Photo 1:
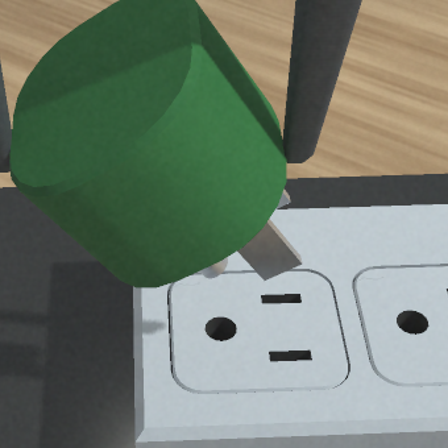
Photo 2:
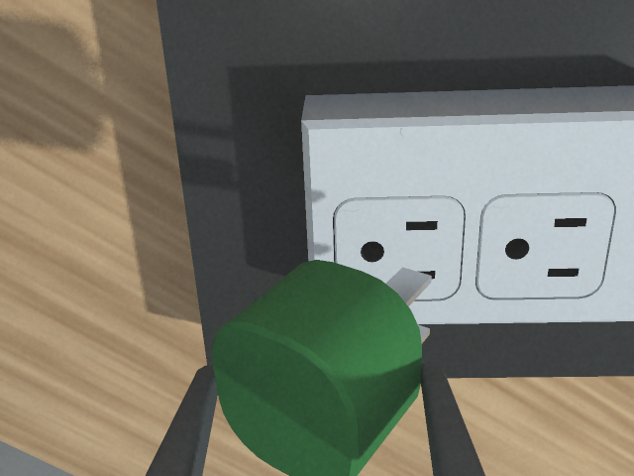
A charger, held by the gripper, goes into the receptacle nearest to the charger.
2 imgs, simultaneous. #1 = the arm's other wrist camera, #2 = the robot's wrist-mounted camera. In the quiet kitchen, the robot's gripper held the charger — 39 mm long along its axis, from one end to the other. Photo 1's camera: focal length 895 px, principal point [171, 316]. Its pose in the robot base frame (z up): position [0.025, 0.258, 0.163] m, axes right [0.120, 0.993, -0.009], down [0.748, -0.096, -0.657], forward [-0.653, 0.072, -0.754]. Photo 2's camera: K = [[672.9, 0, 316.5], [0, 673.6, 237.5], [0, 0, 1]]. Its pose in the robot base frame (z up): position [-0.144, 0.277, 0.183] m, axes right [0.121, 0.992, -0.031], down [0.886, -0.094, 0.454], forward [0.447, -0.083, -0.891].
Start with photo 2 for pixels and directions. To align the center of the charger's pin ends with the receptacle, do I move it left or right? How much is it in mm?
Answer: 2.1 mm right
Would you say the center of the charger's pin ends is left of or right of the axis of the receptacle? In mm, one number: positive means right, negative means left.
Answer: -2.1
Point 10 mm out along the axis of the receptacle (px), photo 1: [259, 287]
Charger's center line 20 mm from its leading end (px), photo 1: [178, 174]
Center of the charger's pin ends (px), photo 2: [394, 293]
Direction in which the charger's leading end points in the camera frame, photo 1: [0.55, 0.49, 0.68]
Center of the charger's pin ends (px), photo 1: [249, 252]
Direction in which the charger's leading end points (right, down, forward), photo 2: [0.57, -0.44, 0.70]
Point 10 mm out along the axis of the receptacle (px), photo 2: [401, 273]
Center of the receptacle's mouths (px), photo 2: [398, 251]
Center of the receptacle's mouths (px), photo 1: [255, 327]
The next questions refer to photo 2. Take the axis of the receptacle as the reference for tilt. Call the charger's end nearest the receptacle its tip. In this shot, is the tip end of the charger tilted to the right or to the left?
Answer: It's tilted to the right.
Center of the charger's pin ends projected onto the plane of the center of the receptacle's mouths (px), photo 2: [388, 251]
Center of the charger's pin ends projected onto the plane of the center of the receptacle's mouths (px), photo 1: [243, 327]
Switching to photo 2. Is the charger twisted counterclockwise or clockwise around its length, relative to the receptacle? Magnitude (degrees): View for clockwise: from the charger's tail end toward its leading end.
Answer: 0.0 degrees
